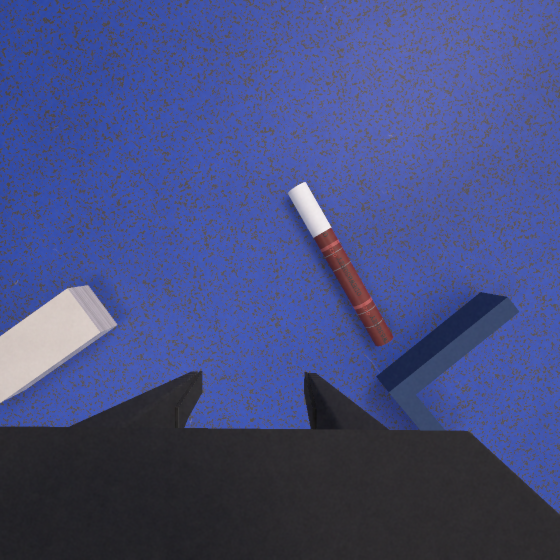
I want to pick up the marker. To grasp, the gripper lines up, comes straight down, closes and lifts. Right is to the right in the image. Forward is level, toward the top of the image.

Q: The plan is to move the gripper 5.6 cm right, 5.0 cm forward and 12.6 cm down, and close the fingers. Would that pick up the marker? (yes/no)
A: yes

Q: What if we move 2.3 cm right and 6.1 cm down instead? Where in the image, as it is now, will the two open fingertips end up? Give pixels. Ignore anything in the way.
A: (263, 344) and (334, 345)

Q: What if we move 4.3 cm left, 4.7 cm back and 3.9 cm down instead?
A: (143, 438) and (222, 439)

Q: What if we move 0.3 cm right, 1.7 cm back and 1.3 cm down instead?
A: (216, 406) and (308, 407)

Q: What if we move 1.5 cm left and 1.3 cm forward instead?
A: (168, 352) and (270, 353)
